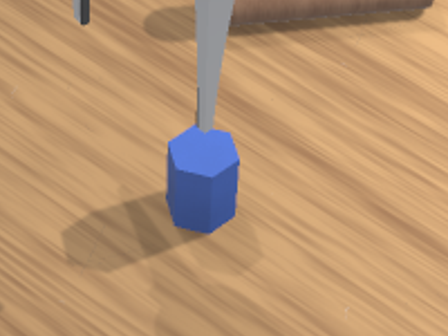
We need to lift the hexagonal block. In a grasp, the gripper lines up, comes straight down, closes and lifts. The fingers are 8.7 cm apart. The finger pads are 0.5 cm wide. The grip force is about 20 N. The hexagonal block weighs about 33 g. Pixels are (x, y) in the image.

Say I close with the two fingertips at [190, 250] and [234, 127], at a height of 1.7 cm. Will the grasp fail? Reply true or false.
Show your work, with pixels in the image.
Way in: clear.
The fingers overlap it by 2.5 cm from their tips.
Width at the pads: 3.1 cm
Once gripped, the pads press on it head-on.
Weight: about 33 g
Center of mass: [202, 179], 0.6 cm horizontally from the middle of where it's gripped
The pads can hold that.
Answer: false
